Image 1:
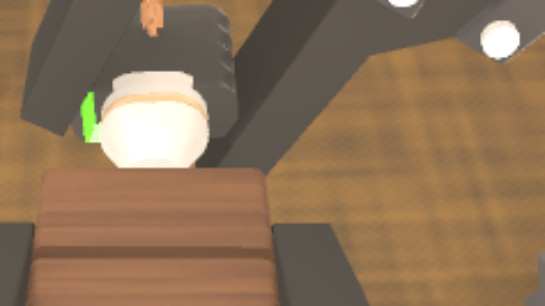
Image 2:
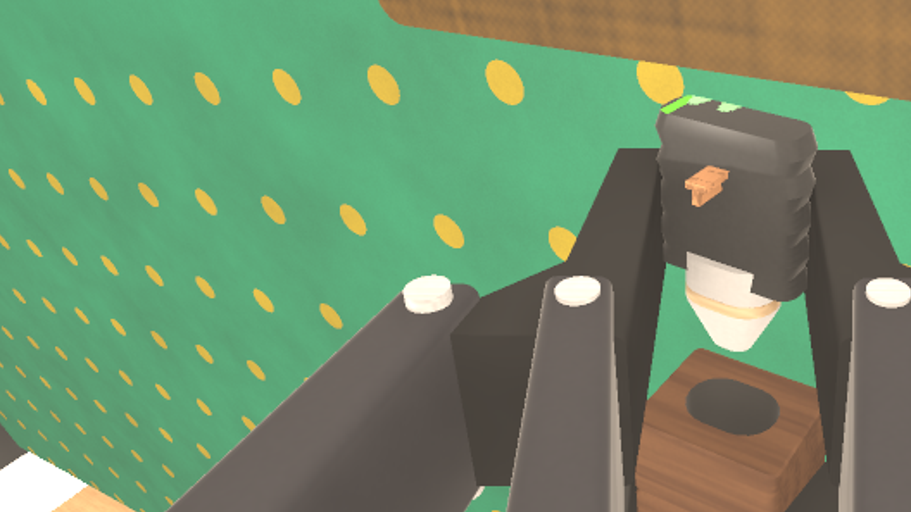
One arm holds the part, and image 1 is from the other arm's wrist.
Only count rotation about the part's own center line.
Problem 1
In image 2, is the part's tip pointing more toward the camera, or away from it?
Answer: Away
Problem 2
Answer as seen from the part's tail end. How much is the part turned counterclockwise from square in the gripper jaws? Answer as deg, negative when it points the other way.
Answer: -32
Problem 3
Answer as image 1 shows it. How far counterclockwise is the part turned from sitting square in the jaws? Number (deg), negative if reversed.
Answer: 32
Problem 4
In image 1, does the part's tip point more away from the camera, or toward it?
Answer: Toward
